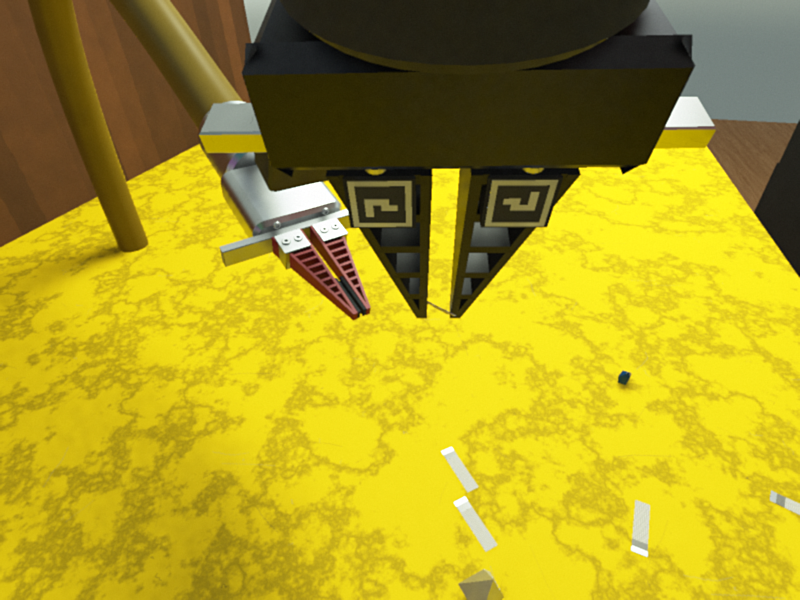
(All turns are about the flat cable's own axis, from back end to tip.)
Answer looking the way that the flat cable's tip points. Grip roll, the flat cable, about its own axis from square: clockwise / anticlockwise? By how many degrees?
Clockwise, 27°
